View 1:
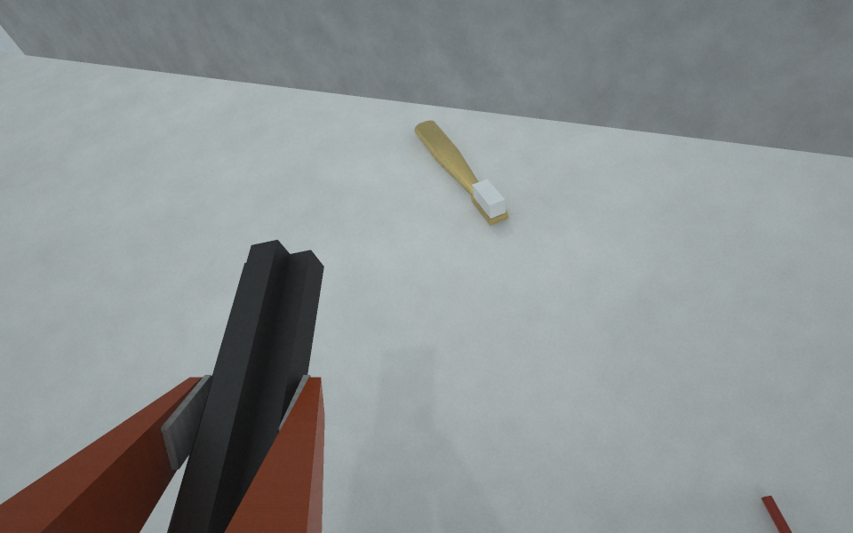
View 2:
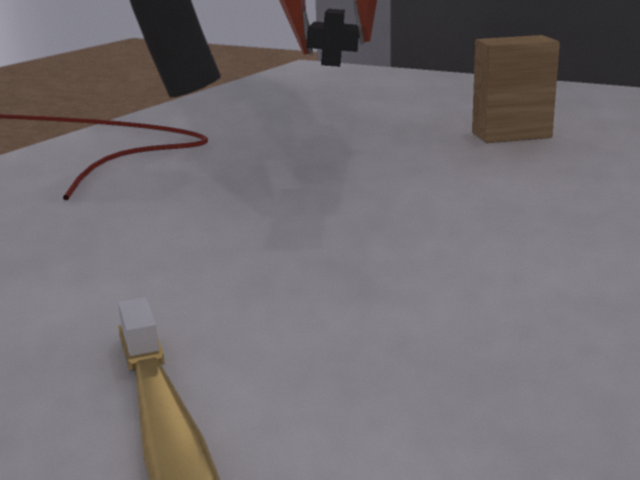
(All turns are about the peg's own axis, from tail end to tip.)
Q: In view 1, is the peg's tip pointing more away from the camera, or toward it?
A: Away
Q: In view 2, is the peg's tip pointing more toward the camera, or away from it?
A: Toward
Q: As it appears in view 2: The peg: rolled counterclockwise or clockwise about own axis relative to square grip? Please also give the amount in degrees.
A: Clockwise, 16 degrees
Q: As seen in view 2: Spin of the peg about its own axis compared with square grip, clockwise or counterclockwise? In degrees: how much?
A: Clockwise, 16 degrees
